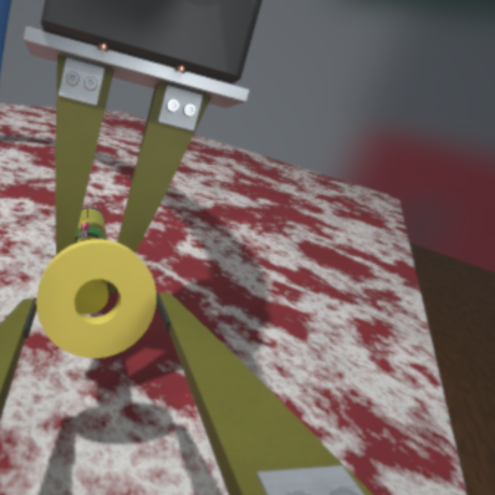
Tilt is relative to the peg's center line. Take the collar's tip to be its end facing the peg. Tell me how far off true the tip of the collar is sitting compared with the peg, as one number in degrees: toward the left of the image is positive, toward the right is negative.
5°
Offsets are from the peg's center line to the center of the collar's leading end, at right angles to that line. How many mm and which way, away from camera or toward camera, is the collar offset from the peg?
1.9 mm toward the camera.
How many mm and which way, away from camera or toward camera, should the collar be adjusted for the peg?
1.9 mm away from the camera.
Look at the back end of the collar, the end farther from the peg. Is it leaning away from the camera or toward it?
Toward it
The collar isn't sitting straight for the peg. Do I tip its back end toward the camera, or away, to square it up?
Away
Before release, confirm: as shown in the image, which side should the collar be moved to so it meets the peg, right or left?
Left
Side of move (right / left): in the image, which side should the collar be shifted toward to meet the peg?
Left
